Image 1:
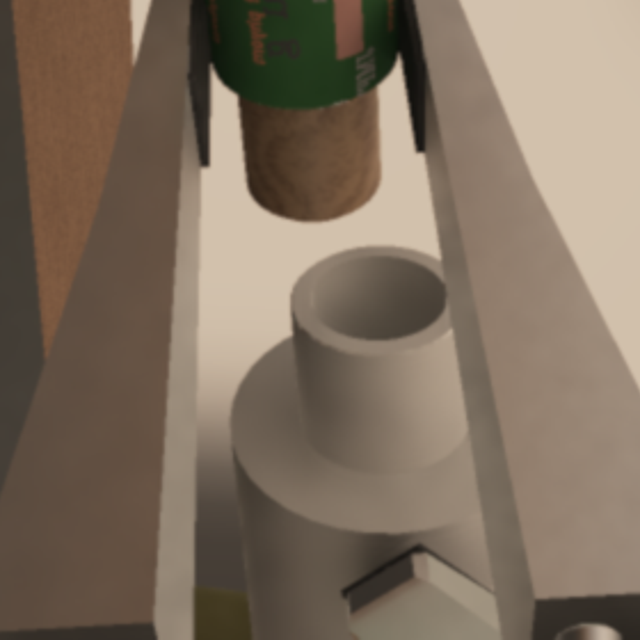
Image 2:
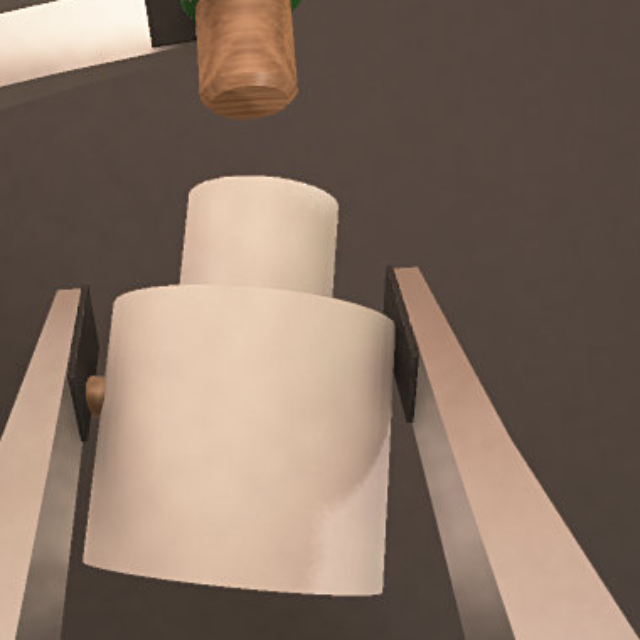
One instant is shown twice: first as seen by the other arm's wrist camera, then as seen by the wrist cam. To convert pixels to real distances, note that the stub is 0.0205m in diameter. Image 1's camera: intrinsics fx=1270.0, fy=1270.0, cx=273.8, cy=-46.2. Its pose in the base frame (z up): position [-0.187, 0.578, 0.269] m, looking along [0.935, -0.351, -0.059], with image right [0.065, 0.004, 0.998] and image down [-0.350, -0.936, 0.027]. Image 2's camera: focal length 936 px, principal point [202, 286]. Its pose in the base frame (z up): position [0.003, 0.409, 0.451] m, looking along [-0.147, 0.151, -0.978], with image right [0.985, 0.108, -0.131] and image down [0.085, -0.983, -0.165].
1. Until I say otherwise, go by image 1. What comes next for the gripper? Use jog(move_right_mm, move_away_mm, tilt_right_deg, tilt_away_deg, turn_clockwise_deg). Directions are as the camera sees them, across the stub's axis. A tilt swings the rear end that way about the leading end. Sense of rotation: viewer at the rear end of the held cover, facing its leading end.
jog(-9.1, -1.3, 0, 9, 0)

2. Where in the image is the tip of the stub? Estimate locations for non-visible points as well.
[314, 185]

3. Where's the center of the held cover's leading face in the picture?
[378, 296]

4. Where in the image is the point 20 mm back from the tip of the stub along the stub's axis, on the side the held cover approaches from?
[321, 282]

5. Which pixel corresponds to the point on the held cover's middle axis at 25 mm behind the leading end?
[384, 419]

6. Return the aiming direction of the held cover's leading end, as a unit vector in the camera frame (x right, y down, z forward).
[-0.07, -0.93, -0.37]

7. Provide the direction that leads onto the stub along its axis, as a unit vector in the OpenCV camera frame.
[-0.07, -0.86, -0.50]

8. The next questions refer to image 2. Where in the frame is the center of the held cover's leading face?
[263, 201]

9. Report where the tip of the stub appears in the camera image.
[249, 103]

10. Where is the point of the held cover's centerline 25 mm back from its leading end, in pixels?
[252, 328]

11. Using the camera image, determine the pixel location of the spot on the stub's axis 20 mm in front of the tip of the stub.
[256, 194]

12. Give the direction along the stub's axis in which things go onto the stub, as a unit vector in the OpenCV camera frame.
[-0.05, -0.97, 0.24]

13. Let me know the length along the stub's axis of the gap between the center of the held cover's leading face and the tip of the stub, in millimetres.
25 mm

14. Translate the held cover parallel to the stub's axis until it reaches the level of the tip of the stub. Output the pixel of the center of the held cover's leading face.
[254, 83]

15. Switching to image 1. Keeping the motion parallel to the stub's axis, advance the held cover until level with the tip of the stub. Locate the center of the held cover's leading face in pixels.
[373, 177]

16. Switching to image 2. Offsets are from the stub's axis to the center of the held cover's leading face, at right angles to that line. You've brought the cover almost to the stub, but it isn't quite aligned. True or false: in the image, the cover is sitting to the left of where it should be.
False

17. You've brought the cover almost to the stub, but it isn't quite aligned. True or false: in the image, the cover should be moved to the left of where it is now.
True
